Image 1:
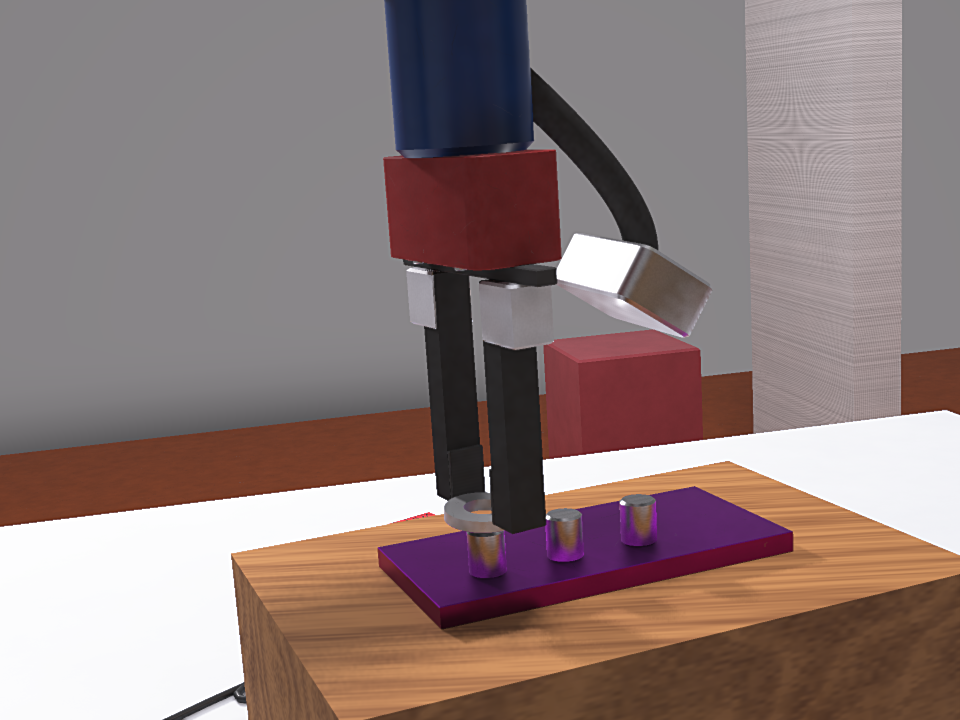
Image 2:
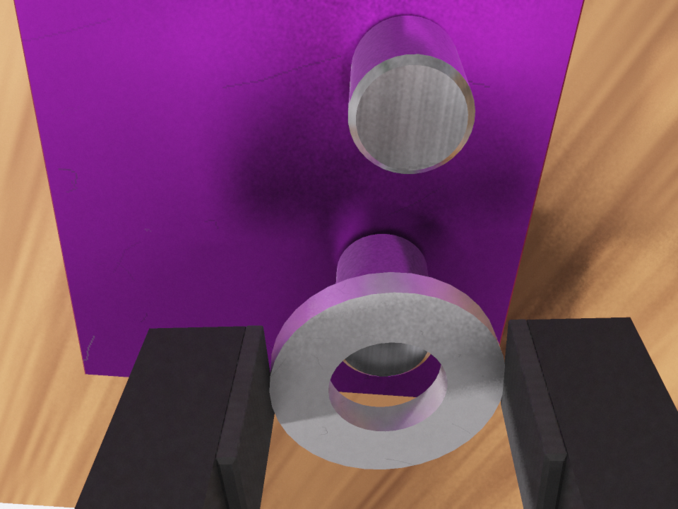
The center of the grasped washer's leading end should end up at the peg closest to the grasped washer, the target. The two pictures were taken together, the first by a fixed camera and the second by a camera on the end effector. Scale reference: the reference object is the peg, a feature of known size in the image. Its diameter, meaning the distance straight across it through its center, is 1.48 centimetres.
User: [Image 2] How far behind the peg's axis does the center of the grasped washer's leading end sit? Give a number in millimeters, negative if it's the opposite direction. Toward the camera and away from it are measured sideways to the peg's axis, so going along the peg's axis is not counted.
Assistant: +0.3

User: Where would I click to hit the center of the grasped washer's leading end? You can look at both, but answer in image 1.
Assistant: (483, 517)

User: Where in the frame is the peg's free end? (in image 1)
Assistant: (485, 528)

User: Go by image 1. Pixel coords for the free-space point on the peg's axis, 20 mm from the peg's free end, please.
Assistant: (482, 478)

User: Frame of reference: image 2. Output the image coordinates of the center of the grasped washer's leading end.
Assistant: (384, 365)

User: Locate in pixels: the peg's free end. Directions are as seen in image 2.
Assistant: (383, 342)

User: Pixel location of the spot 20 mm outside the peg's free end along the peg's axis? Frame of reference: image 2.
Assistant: (387, 454)

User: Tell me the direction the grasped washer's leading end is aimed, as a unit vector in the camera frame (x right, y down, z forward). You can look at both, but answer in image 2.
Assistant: [-0.04, -0.53, 0.85]

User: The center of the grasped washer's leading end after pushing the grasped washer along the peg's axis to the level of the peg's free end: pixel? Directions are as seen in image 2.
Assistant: (383, 344)

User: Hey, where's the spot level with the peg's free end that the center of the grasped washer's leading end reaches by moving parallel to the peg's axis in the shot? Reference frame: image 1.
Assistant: (484, 528)

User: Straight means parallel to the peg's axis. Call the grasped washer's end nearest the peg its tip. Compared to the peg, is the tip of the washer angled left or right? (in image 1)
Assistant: Left.

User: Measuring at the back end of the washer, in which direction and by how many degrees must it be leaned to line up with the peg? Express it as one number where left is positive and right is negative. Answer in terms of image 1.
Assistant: +3°
